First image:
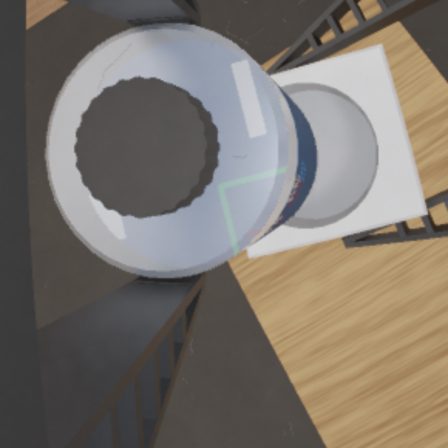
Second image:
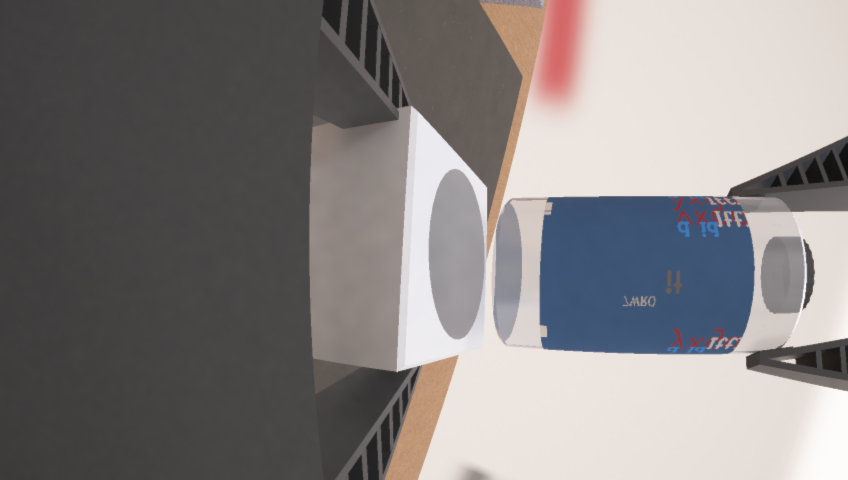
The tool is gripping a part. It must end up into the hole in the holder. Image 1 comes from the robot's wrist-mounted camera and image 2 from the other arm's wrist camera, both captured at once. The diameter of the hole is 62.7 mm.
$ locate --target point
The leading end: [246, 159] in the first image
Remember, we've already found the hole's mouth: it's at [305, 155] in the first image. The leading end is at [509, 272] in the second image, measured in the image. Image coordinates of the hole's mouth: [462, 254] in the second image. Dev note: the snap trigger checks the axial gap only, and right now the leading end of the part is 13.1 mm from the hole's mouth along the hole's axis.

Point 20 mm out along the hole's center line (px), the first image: [300, 156]
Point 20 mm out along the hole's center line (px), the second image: [515, 253]
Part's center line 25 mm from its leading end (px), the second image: [570, 273]
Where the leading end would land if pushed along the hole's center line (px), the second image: [479, 272]
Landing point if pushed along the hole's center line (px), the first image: [252, 159]
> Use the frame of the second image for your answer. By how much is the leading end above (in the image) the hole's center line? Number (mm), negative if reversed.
-7.2
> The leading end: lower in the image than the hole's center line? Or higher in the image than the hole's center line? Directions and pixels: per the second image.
Lower
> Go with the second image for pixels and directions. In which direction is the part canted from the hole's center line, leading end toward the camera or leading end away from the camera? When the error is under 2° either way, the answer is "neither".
neither
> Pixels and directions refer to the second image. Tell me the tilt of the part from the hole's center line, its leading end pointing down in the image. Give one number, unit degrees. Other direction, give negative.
-2
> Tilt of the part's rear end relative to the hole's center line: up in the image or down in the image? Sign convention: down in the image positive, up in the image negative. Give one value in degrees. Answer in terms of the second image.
2
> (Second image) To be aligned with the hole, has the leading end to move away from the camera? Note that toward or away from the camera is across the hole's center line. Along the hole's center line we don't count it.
No
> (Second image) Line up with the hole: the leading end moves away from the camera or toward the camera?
Toward
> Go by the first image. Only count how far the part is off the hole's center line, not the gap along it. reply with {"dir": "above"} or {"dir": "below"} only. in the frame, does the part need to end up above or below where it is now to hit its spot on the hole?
{"dir": "above"}
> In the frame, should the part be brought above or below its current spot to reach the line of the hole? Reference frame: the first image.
Above
